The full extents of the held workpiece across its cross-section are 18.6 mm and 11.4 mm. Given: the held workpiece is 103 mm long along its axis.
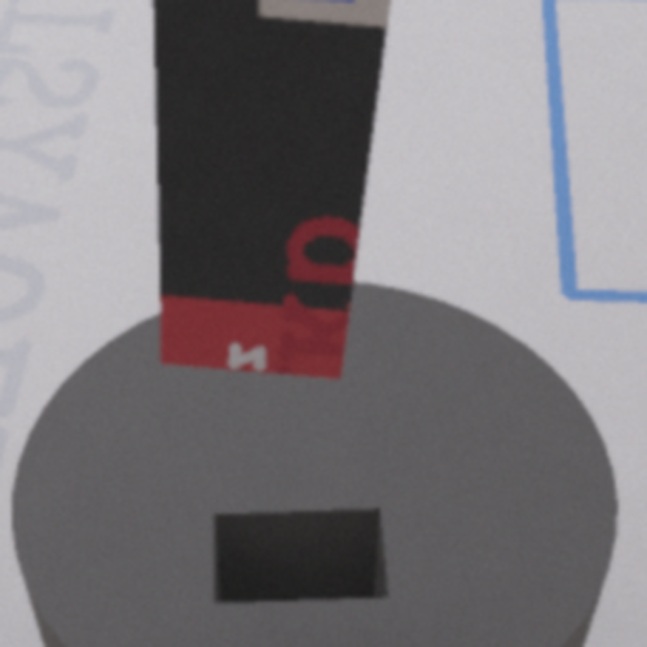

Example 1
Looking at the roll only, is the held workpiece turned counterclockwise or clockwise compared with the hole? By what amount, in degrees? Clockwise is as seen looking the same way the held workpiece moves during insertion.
5.2° clockwise

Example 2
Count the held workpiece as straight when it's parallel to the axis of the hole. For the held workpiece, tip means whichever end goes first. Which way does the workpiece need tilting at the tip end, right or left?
Right

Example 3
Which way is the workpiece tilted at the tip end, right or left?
Left

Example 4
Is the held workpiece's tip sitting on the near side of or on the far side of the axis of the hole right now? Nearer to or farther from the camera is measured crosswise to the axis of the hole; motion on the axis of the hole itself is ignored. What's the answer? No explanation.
far side

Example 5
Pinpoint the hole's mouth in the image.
[299, 554]

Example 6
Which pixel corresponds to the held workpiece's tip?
[254, 341]

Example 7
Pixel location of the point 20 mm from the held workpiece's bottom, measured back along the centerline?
[263, 180]

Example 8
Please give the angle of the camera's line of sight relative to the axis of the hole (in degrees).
37.9

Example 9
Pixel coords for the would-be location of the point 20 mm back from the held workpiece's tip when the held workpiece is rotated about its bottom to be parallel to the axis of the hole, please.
[247, 180]

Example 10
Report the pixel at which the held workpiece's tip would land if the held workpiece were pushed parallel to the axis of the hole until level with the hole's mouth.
[262, 526]

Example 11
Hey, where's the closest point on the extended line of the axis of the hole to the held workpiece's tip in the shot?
[297, 371]

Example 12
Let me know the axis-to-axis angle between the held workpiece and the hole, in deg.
4.4
